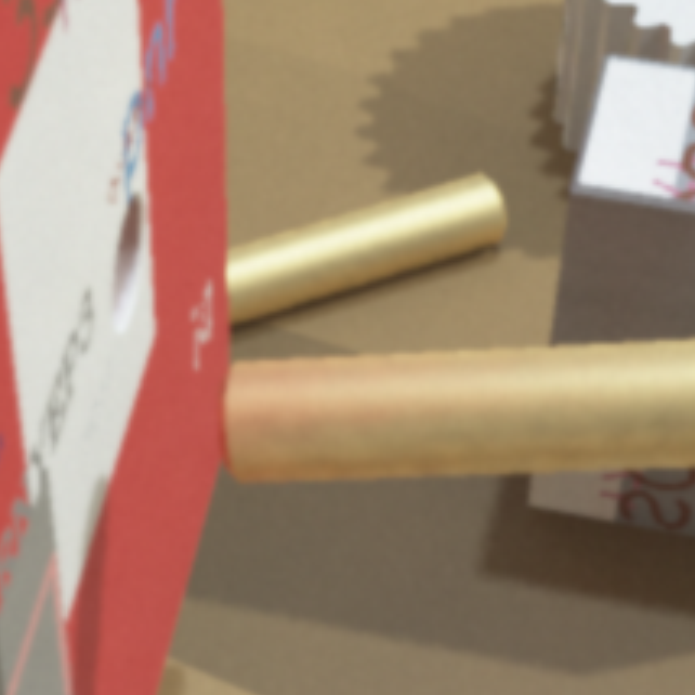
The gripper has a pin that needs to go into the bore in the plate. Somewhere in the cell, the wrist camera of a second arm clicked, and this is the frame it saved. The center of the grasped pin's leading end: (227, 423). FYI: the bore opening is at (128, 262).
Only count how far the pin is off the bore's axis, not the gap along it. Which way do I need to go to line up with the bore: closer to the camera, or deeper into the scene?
Deeper into the scene.

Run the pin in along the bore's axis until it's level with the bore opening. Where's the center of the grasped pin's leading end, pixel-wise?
(104, 405)

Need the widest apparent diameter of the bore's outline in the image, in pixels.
134 px

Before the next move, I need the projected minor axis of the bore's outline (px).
26 px

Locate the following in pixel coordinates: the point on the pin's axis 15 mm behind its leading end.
(489, 412)

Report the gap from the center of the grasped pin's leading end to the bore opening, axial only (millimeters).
7.3 mm

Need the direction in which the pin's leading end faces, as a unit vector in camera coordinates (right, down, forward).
[-0.97, 0.03, 0.25]

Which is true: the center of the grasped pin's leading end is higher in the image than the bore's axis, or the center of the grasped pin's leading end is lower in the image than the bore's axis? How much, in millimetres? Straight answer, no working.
Lower, 8.4 mm

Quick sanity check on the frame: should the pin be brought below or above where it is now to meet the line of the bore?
Above

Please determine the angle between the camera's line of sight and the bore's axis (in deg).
79 degrees

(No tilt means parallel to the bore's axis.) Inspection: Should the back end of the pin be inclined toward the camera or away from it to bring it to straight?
The back end should be inclined 4° away from the camera.

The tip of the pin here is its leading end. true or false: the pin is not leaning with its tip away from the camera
false

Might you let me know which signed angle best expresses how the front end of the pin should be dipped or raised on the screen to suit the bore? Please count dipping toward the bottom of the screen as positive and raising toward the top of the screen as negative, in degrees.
-11°

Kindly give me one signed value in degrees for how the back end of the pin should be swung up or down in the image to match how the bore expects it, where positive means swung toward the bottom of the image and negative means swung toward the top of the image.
+11°
